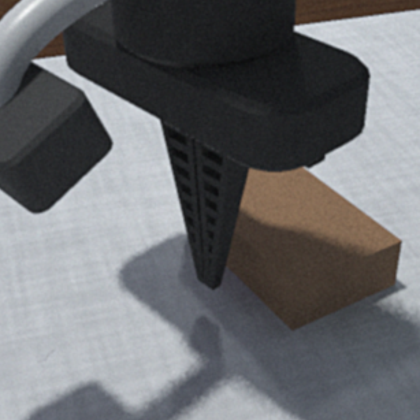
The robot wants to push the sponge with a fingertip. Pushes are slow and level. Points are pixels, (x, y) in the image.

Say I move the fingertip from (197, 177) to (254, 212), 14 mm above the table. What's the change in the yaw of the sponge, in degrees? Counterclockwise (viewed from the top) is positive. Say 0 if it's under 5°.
0
